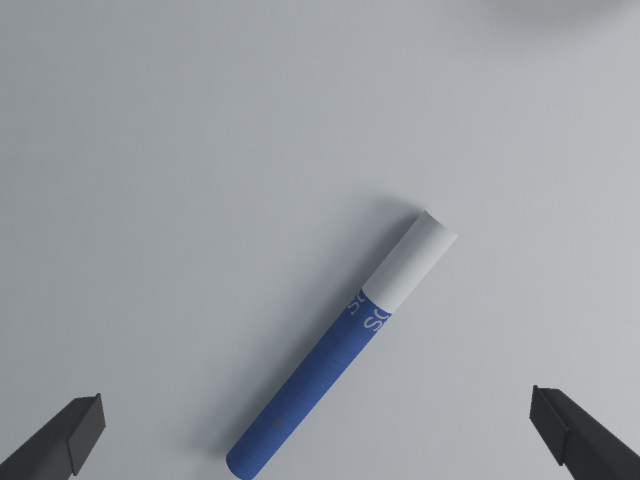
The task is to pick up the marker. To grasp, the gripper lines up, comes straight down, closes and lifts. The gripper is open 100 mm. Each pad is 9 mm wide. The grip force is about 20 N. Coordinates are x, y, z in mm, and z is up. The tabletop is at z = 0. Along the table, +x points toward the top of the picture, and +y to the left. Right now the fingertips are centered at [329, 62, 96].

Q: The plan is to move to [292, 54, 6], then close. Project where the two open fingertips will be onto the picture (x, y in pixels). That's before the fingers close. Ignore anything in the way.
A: [217, 352] and [453, 347]

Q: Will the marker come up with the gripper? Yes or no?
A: Yes

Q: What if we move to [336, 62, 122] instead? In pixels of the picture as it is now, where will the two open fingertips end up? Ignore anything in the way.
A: [40, 468] and [596, 457]

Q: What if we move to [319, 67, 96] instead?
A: [89, 445] and [506, 437]

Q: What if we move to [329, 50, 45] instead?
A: [200, 313] and [506, 308]

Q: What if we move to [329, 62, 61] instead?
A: [148, 337] and [484, 331]

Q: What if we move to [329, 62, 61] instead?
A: [148, 337] and [484, 331]
